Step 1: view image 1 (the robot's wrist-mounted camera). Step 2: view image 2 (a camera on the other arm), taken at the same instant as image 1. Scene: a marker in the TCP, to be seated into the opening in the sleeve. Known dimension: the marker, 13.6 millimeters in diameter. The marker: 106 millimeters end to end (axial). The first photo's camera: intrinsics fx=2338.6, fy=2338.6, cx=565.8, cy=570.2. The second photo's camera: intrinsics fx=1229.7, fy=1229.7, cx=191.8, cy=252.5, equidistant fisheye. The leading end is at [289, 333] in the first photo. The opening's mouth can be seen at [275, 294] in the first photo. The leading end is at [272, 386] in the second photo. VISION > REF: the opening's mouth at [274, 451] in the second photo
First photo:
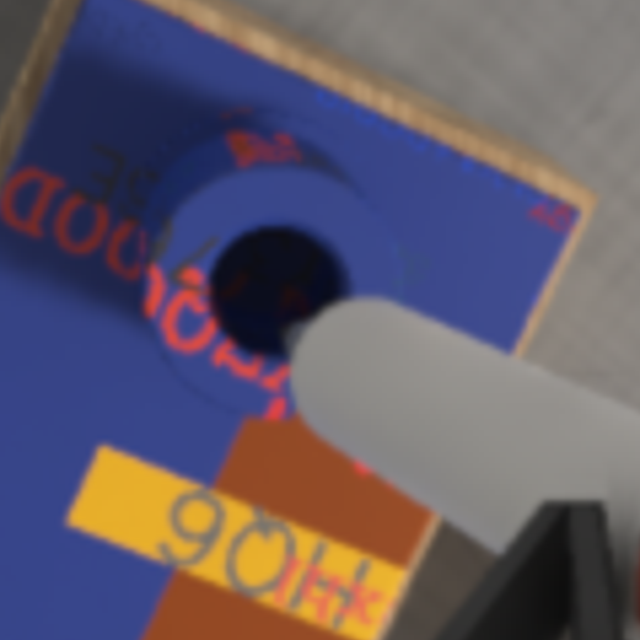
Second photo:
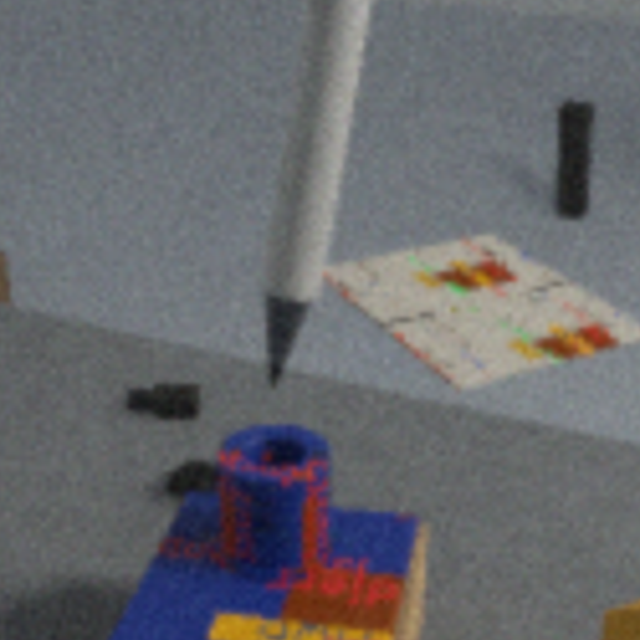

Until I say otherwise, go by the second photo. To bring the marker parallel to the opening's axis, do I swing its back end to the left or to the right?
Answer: left
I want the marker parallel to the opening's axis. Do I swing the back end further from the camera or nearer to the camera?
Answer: nearer
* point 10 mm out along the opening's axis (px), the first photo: [282, 314]
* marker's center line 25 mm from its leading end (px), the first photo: [369, 377]
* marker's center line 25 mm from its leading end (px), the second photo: [290, 284]
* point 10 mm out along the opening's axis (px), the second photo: [273, 415]
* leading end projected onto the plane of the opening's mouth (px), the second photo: [274, 451]
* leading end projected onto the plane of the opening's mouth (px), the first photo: [275, 295]
